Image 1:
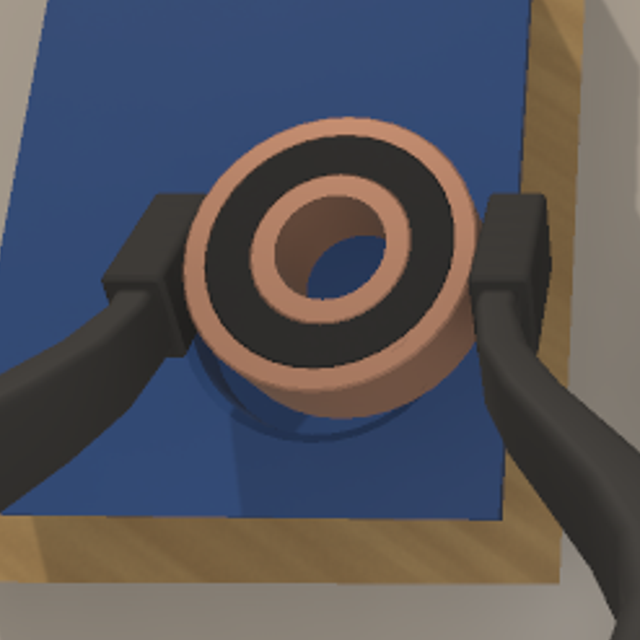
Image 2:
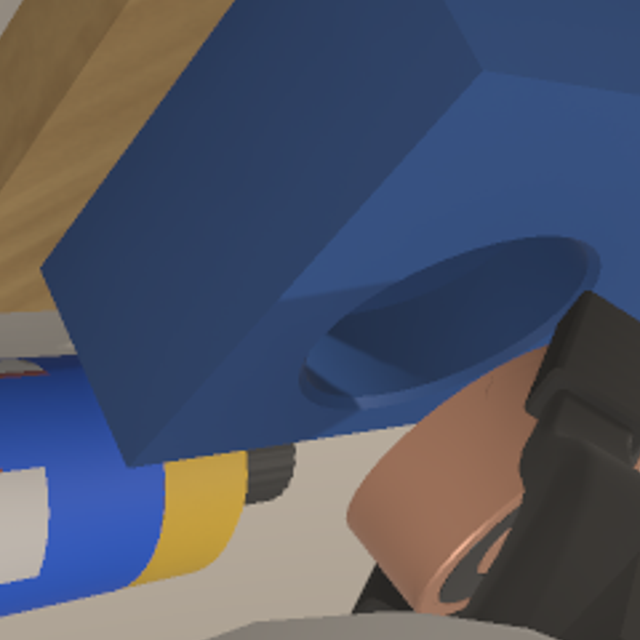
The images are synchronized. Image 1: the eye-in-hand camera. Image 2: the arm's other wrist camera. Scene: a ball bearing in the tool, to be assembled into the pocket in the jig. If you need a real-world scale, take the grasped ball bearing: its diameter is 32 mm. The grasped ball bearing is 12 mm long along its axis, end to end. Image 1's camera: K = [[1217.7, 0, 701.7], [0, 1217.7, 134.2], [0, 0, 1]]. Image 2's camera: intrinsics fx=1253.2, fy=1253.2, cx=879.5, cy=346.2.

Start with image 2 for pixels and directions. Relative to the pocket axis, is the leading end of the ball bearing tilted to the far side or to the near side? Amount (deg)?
0°
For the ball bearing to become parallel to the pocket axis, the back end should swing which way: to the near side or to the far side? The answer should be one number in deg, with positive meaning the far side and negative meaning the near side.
0
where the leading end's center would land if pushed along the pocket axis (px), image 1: (370, 299)
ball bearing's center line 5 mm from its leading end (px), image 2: (504, 471)
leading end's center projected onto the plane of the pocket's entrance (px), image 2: (433, 353)
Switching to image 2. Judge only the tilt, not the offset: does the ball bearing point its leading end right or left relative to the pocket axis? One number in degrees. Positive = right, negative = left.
-11
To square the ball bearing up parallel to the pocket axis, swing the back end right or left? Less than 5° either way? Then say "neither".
left
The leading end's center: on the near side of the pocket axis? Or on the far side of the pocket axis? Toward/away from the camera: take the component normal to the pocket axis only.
far side
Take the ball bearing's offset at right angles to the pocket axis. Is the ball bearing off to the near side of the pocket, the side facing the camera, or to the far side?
far
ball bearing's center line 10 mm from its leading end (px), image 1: (336, 254)
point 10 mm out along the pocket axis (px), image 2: (497, 403)
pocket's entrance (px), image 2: (458, 326)
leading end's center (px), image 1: (358, 283)
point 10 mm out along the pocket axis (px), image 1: (311, 287)
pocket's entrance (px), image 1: (324, 302)
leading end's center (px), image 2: (476, 437)
